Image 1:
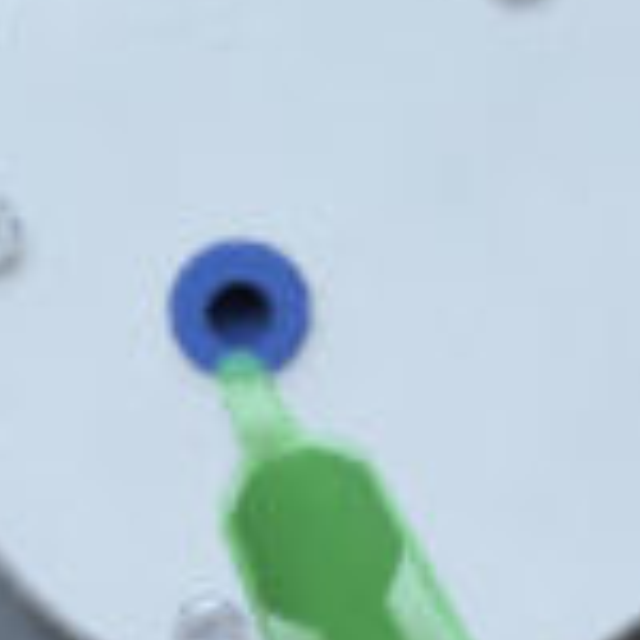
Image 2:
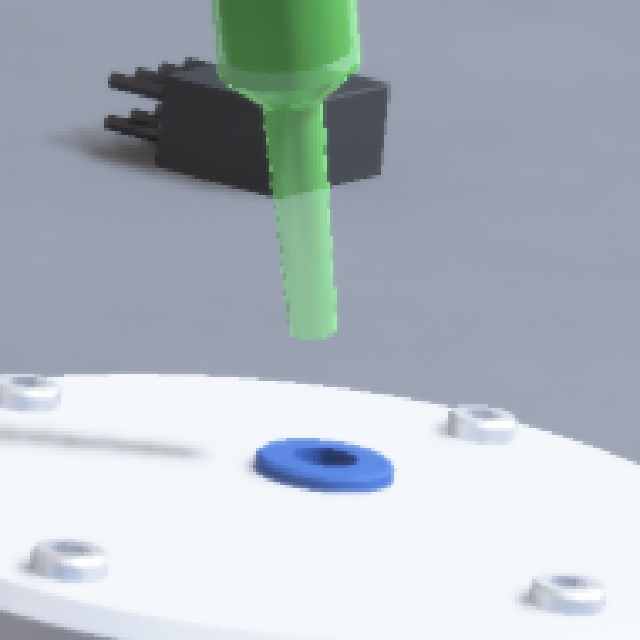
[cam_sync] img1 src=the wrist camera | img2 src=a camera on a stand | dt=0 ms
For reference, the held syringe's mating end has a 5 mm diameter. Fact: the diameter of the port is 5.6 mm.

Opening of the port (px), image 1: (239, 314)
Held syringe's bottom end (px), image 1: (240, 376)
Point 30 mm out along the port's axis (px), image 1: (240, 421)
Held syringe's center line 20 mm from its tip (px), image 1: (292, 487)
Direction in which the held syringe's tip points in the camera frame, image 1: [-0.20, -0.45, 0.87]
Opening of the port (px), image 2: (325, 456)
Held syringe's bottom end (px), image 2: (313, 330)
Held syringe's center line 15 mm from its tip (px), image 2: (297, 163)
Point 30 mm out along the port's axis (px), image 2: (362, 110)
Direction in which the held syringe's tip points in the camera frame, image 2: [0.09, 0.94, 0.32]
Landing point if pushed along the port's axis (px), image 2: (300, 451)
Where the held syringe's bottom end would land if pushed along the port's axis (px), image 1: (239, 341)
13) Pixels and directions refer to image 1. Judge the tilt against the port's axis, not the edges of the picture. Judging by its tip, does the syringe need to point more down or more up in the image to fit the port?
down
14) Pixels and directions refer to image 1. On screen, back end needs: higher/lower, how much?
Higher, 7°
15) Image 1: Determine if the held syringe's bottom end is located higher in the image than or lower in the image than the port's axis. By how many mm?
2.3 mm lower
